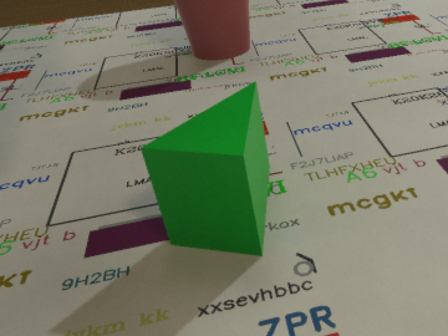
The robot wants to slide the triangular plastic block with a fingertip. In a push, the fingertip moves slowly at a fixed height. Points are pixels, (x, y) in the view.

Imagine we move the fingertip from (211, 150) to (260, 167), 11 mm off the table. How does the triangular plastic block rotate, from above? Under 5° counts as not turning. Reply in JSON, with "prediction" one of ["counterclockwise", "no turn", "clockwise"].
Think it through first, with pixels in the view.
In the view, it goes mostly right.
The center of mass is at (227, 173). Projected to the push's height, it's at (232, 197).
The push's line passes above the center of mass.
Pushing right, above the center of mass, turns it clockwise.
Answer: {"prediction": "clockwise"}
